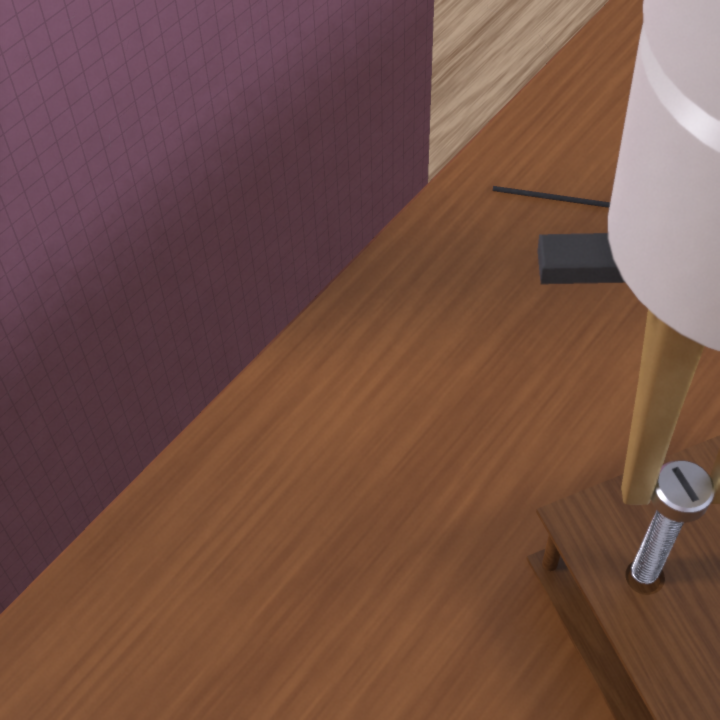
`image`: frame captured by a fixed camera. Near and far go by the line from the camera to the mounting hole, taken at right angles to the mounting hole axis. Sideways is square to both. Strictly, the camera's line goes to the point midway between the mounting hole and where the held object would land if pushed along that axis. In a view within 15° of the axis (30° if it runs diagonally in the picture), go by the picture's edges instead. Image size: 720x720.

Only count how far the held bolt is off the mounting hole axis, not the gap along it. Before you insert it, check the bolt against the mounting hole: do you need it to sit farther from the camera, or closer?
Closer
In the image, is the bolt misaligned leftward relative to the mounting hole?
Yes
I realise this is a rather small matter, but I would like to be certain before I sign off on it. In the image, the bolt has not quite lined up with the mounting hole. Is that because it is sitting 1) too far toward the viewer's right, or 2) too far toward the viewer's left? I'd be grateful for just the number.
2
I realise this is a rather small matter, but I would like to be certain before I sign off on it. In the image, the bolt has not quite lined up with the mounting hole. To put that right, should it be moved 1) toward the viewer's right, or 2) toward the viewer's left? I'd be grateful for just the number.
1
